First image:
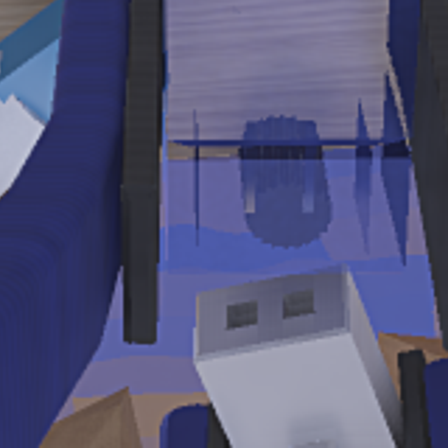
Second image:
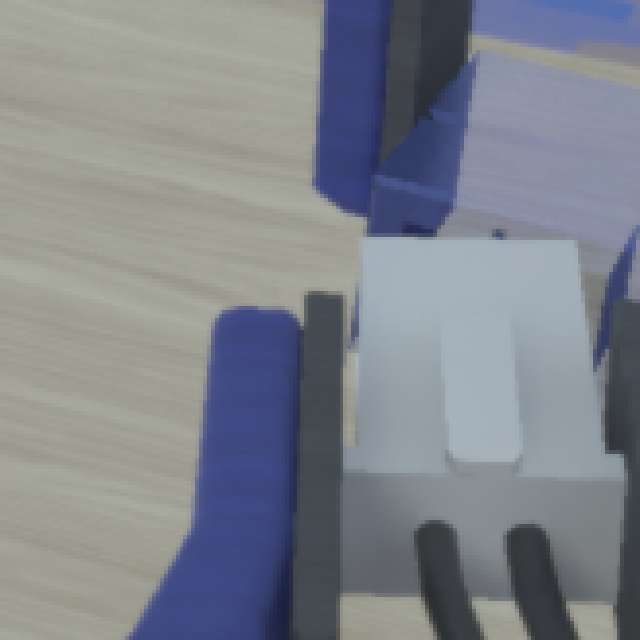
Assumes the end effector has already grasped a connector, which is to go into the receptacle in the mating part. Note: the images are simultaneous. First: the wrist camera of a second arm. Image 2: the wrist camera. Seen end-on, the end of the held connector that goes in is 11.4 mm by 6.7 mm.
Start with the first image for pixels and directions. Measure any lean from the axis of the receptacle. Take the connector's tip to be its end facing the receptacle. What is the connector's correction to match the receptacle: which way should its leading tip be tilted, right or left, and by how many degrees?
Right, 18 degrees
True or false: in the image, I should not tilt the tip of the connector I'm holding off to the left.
True
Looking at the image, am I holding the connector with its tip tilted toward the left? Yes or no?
Yes
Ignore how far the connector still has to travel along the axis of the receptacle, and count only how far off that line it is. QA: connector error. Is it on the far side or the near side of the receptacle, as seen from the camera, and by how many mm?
Near side, 3.1 mm
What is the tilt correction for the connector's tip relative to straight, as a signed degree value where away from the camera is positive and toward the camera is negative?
+7°
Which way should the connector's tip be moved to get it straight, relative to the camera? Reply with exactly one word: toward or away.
away
